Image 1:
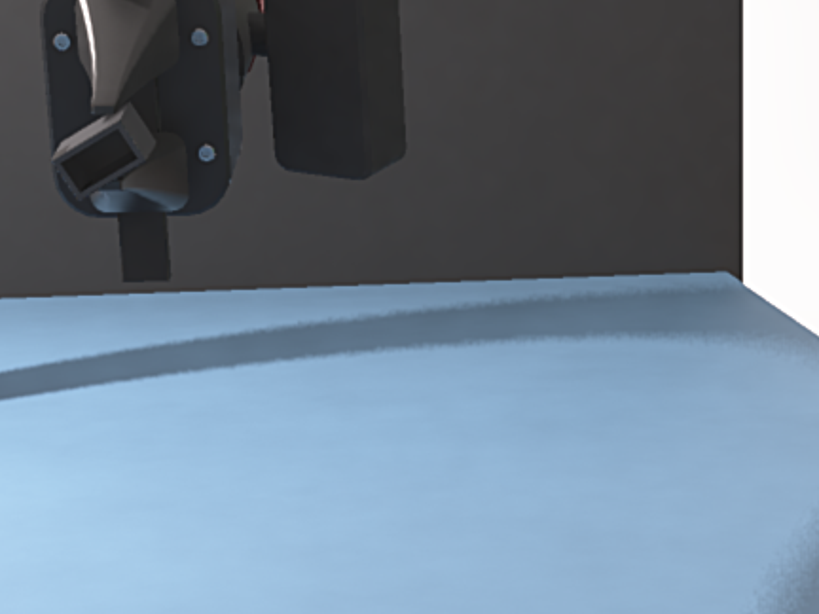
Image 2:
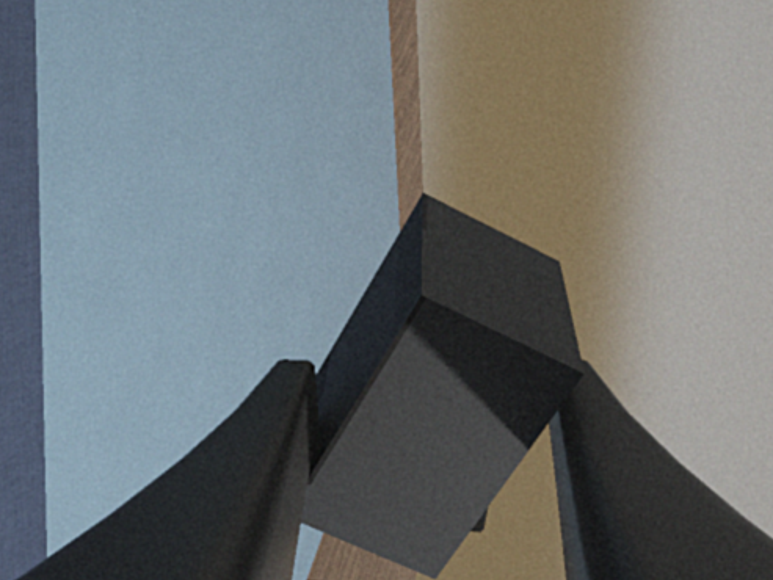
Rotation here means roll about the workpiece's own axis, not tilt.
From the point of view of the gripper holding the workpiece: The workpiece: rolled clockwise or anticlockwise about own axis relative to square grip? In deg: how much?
clockwise, 29°
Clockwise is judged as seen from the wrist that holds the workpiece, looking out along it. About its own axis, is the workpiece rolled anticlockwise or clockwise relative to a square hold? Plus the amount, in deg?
clockwise, 29°
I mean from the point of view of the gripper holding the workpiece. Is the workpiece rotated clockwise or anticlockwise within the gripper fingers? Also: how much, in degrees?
clockwise, 29°
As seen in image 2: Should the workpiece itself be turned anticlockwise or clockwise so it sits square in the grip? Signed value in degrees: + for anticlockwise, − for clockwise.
29
